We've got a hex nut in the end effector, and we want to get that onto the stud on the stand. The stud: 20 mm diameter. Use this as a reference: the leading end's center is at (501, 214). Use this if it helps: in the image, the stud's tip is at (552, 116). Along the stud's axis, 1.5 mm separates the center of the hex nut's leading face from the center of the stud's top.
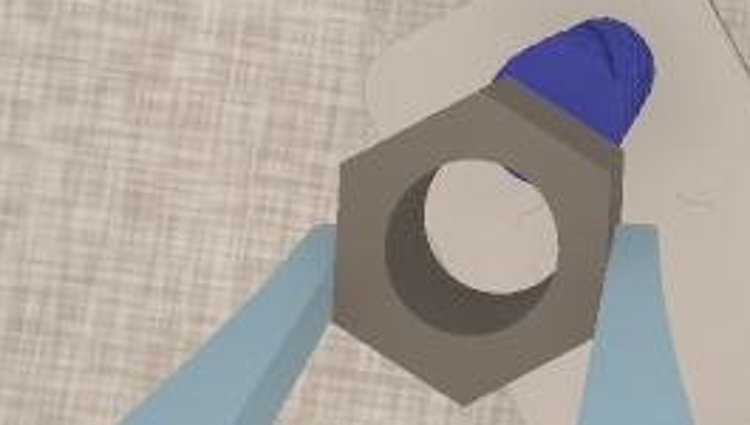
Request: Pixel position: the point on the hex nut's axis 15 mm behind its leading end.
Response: (475, 243)
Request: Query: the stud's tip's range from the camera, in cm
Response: 15.7 cm
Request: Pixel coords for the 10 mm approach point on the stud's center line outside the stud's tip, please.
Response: (540, 128)
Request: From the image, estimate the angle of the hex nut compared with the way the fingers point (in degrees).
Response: 18°
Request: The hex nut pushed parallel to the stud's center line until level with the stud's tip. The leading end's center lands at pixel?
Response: (503, 212)
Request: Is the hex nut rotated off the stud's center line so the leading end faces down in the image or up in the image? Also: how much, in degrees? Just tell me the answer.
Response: 0°
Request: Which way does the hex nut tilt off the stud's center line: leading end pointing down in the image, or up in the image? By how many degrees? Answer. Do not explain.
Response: 0°
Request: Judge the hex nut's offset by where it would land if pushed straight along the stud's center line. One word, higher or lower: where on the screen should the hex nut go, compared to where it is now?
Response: higher
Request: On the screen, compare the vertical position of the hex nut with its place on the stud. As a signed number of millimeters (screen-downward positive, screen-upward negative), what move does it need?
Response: -12.8 mm
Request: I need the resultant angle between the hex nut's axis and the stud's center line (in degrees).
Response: 0°
